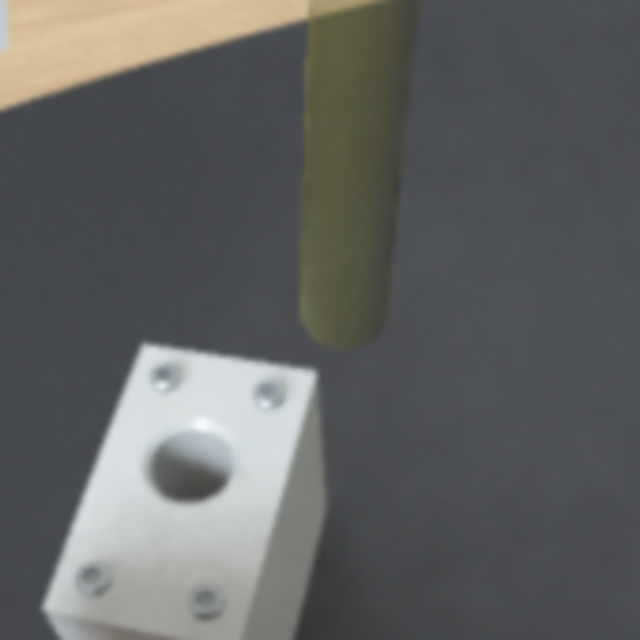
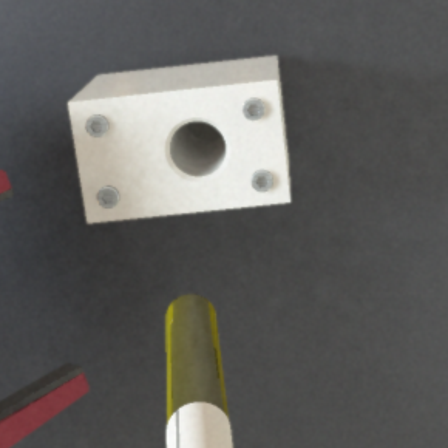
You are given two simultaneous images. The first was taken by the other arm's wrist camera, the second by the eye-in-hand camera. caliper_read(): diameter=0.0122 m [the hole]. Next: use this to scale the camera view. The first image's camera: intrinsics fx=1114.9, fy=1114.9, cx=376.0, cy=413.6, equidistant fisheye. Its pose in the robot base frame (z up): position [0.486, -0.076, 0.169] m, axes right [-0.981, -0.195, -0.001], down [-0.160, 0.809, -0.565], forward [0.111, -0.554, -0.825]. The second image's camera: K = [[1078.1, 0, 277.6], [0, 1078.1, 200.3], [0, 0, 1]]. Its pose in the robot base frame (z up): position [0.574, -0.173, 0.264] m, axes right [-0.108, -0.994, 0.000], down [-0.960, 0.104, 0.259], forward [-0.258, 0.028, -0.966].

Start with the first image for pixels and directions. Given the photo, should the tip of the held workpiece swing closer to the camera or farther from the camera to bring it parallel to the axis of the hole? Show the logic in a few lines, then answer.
If it were straight, the held workpiece would be seen about 39° from end-on
It's seen about 44° from end-on
Its tail end leans 44 - 39 = 5° farther from the camera, so its tip points closer to the camera
=> farther
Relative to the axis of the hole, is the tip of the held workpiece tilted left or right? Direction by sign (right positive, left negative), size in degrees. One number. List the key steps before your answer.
Tip at (343, 319)
30 mm back along its center line: (359, 82)
If it were straight, that would be at (335, 99)
The difference has a component of 28.4 px right
At about 11.45 px/mm, that's 28.4 / 11.45 = 2.5 mm
Its tail end leans asin(2.5 / 30) = 5° that way, so its tip points left
=> -5
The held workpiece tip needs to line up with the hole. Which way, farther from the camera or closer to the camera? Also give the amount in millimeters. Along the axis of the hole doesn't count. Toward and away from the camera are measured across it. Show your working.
The first image: tip at (343, 319), hole at (191, 461)
The second image: tip at (190, 315), hole at (197, 150)
Let g be the gap along the axis, d the offset away from the first image's camera, and s the offset to the right in the first image
s ≈ 20.6 mm
In the first image it looks 10.5 mm out along the axis: 0.55 g + 0.83 d - 0.1 s = 10.5
In the second image it looks 29.2 mm out along the axis: 0.23 g - 0.72 d + 0.66 s = 29.2
Solving: g = 37.5 mm, d = -9.7 mm
=> farther, 9.7 mm
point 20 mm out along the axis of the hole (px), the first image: (169, 375)
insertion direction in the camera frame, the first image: [0.00, 0.57, 0.82]
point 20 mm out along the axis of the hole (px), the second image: (190, 172)
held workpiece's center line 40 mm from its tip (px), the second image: (198, 421)
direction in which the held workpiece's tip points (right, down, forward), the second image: [-0.10, -0.30, 0.95]
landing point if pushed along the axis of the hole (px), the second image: (204, 252)
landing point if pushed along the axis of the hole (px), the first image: (350, 499)
